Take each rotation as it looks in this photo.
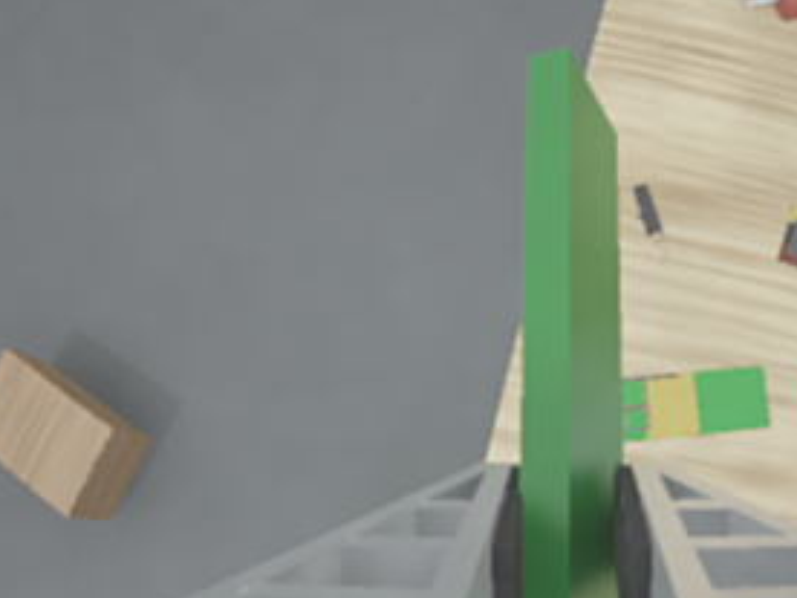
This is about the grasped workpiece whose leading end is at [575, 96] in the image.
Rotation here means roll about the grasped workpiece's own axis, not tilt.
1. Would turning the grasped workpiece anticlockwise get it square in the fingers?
No
